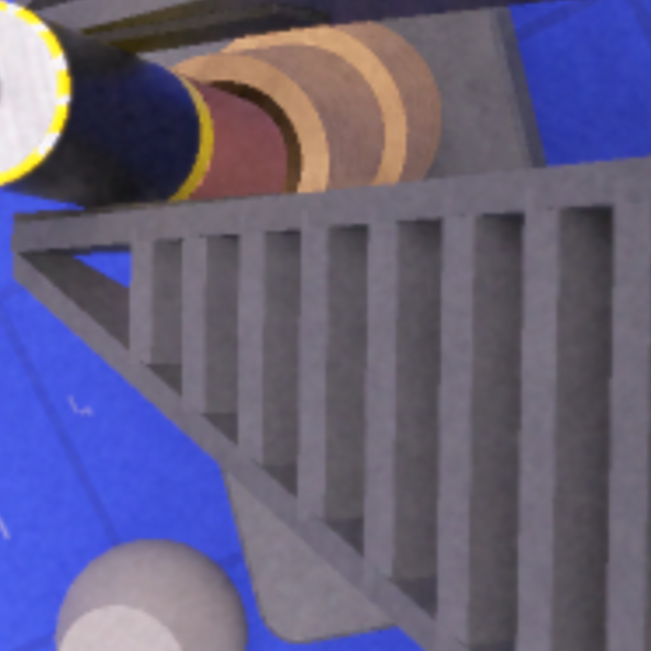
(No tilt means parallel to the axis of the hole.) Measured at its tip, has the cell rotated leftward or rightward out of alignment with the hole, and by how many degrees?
Rightward, 5°
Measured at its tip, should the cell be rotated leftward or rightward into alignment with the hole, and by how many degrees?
Leftward, 5°
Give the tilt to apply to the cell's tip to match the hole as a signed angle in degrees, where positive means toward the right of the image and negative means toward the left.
-5°
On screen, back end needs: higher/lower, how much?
Lower, 10°
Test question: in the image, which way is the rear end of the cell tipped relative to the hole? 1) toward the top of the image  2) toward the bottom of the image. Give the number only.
1
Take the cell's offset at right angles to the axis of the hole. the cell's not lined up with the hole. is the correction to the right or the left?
to the left
